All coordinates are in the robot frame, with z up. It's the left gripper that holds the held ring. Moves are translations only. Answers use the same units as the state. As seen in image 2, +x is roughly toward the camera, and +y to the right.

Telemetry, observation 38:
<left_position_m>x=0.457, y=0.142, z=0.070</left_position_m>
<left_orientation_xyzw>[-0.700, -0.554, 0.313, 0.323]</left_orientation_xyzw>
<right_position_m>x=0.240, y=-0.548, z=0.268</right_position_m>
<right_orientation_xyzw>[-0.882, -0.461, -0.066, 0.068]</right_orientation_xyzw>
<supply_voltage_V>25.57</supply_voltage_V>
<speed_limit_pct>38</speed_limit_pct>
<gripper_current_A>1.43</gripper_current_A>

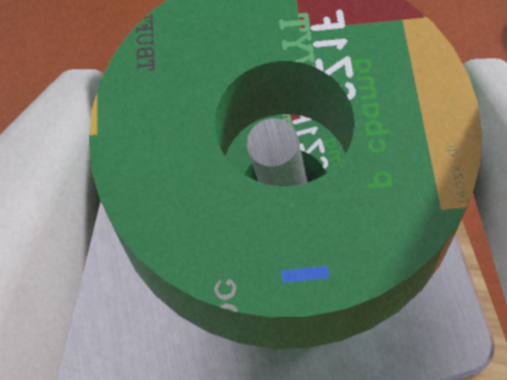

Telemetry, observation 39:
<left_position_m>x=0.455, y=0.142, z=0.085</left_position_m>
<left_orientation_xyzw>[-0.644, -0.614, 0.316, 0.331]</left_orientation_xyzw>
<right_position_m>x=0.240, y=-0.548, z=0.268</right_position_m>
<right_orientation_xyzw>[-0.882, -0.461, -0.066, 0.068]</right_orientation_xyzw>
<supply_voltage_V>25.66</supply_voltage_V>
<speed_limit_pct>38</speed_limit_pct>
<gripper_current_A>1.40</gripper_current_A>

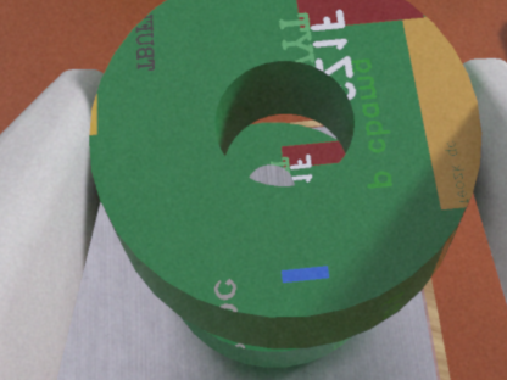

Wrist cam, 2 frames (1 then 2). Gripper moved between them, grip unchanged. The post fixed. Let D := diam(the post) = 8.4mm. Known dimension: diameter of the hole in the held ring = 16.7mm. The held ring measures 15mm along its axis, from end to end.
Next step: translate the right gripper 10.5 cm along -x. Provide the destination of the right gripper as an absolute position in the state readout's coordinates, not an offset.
x=0.135, y=-0.548, z=0.268

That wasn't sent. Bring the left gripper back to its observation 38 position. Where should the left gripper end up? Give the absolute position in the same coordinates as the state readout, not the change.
x=0.457, y=0.142, z=0.070

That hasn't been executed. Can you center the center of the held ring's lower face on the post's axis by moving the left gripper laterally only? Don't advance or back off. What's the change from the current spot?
x=-0.013, y=-0.002, z=0.000
